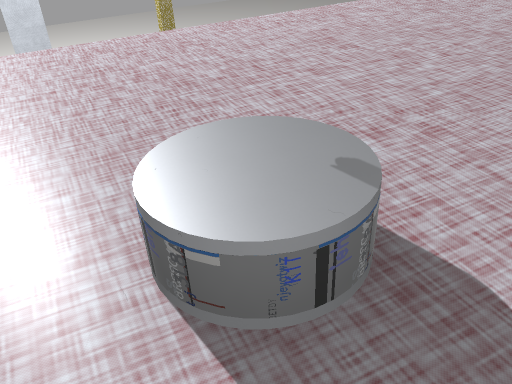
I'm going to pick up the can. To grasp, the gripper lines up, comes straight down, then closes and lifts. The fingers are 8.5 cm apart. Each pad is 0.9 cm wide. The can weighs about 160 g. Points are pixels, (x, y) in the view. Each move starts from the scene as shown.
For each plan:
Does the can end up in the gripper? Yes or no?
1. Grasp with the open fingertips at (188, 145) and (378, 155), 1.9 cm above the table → No
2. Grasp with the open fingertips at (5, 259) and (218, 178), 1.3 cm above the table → No
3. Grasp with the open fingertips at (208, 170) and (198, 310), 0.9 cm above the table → Yes
